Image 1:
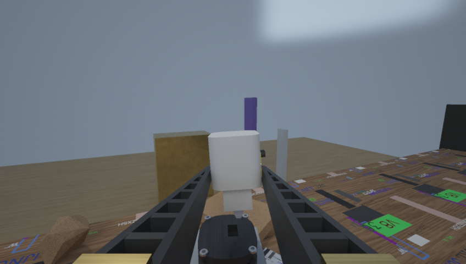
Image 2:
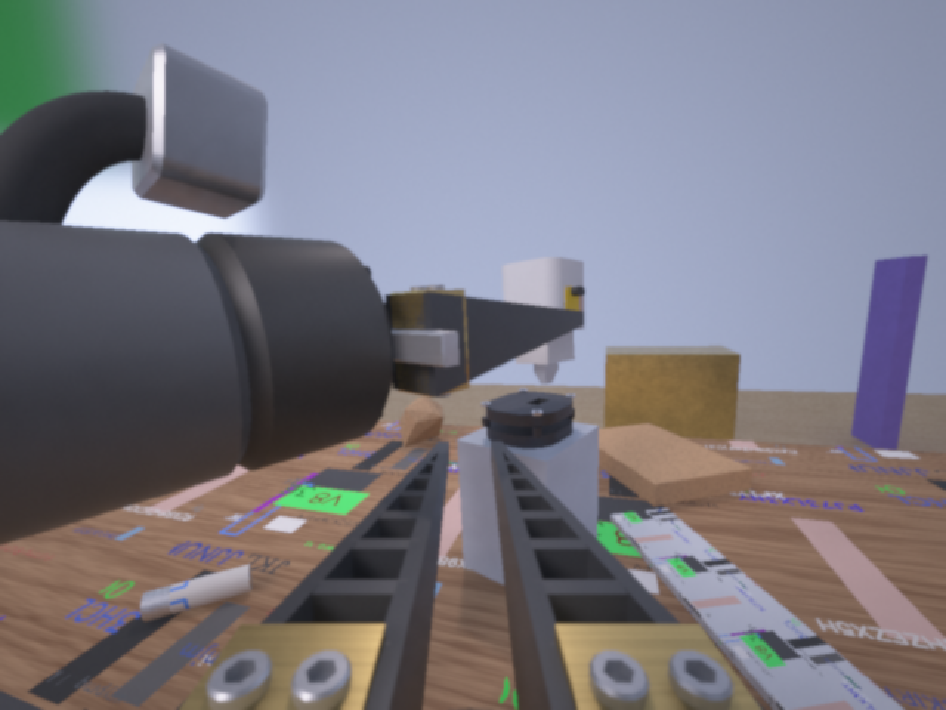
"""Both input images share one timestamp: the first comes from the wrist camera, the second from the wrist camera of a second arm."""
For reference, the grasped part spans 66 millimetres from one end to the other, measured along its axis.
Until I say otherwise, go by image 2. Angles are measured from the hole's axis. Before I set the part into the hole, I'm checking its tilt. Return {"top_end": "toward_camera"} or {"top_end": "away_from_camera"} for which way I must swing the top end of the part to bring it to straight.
{"top_end": "toward_camera"}
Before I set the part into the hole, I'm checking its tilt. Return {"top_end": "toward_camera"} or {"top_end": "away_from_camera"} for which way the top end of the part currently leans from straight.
{"top_end": "away_from_camera"}
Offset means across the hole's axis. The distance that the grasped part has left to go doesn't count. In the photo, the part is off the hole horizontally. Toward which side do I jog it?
The left side
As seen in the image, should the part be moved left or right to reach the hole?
Left
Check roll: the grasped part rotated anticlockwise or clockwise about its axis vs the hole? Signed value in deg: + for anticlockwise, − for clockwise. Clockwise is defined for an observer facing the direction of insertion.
-3
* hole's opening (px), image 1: (232, 230)
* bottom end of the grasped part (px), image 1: (238, 216)
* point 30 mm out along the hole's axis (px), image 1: (232, 194)
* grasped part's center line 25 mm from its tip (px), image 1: (236, 185)
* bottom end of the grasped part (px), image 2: (546, 382)
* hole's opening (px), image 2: (538, 401)
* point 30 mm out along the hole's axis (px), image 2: (537, 349)
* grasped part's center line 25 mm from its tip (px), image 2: (545, 338)
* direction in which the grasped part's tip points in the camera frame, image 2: [0.05, 0.99, 0.11]
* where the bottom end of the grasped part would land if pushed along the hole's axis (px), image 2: (546, 402)
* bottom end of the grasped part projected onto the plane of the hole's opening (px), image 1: (238, 229)
